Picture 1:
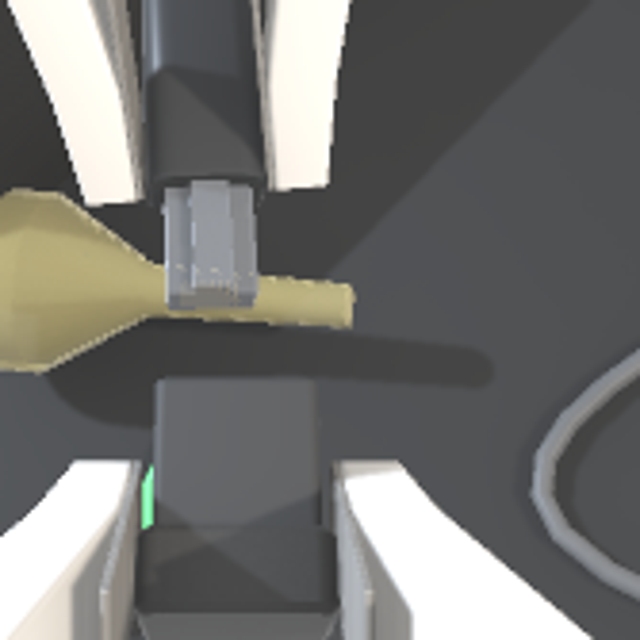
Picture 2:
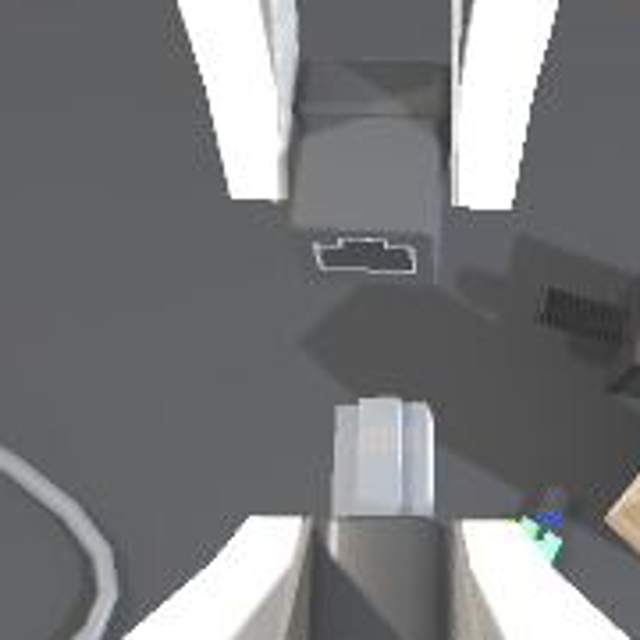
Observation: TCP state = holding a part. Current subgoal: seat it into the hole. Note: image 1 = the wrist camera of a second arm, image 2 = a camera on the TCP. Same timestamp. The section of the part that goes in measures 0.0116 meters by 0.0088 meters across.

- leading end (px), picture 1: (212, 301)
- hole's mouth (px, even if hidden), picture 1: (236, 403)
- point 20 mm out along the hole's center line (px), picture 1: (236, 246)
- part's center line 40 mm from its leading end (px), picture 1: (198, 37)
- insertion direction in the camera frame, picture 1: [0.00, 0.84, -0.54]
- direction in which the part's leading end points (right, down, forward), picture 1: [0.06, 0.88, -0.47]
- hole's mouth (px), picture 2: (365, 258)
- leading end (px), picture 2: (385, 412)
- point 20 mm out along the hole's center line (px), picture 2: (352, 412)
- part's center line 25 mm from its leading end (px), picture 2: (381, 619)
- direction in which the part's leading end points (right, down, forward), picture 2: [0.01, -0.83, 0.56]
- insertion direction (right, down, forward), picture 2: [0.07, -0.87, 0.49]
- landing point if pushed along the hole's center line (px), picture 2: (394, 289)
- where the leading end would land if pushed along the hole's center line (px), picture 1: (211, 429)

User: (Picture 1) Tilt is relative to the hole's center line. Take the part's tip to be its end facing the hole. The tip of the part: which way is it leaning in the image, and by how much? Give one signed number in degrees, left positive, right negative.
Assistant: -3.5°

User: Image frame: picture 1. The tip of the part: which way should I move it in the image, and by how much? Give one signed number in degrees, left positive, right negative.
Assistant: 3.5°

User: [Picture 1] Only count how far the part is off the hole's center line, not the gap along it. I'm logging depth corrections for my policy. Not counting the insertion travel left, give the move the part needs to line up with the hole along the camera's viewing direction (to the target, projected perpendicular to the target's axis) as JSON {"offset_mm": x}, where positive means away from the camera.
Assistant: {"offset_mm": -10}

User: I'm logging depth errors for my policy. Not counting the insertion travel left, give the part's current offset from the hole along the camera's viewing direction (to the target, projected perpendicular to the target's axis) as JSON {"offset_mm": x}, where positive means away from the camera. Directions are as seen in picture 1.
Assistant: {"offset_mm": 10}

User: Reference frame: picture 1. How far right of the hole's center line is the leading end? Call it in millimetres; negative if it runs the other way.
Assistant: -3

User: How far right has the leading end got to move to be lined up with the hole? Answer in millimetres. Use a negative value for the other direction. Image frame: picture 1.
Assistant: 3

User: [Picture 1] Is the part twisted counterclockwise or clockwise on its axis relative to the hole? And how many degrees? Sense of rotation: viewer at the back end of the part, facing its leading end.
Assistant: counterclockwise, 4.5 deg
